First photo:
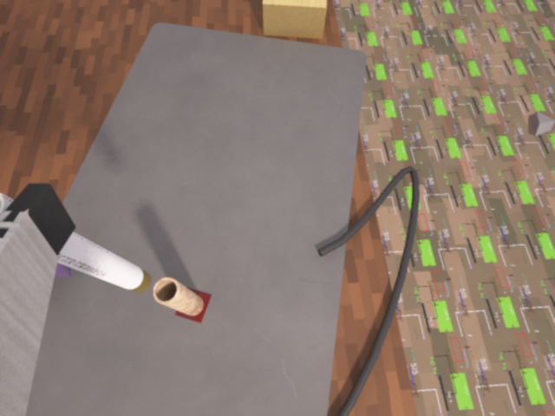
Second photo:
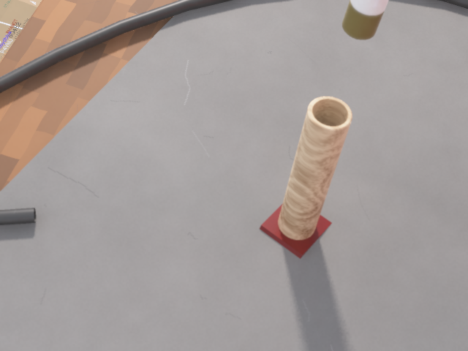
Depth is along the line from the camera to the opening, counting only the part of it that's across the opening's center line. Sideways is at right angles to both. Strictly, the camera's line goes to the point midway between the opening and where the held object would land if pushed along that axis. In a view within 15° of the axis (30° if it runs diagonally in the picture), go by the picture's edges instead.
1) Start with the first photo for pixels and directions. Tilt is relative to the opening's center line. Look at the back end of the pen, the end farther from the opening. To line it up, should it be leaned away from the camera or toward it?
Toward it
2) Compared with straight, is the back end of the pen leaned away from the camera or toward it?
Away from the camera
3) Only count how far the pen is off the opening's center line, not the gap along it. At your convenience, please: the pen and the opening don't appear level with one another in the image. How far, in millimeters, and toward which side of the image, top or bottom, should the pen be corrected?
Toward the top, 2.0 mm
